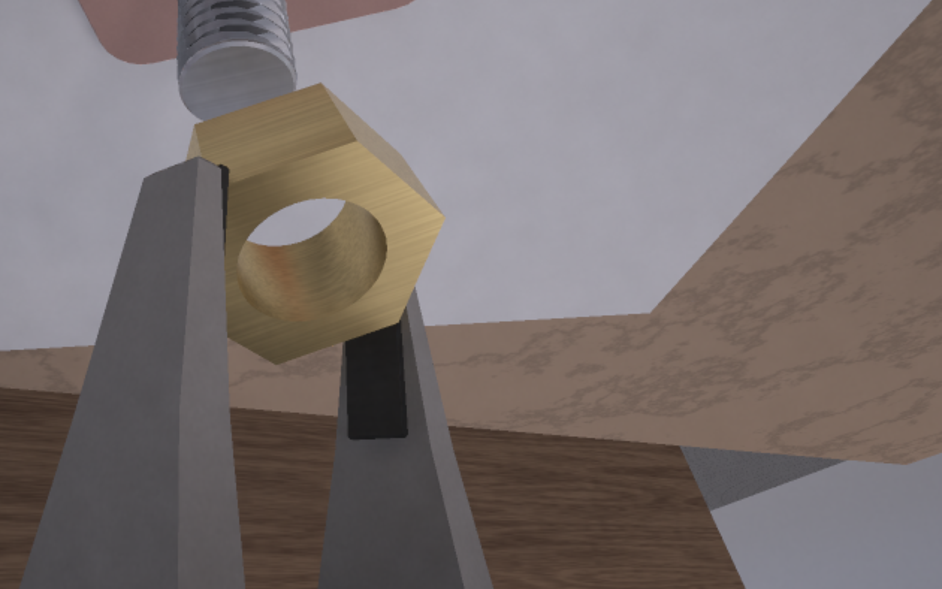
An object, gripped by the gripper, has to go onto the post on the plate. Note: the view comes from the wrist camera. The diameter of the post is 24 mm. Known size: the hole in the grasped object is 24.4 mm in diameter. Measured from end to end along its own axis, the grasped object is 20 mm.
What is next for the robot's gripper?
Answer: Tilt the object's back end 8° left and 17° away from the camera, pivoting on its leading end. Shift the object 6.8 mm left and 6.3 mm toward the camera. Then slide it straight on.
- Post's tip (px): (238, 89)
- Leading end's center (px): (285, 192)
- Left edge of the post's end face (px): (182, 95)
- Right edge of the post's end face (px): (293, 84)
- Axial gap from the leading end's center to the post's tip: 21.5 mm
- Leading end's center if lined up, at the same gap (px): (244, 173)
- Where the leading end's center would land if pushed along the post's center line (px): (274, 109)
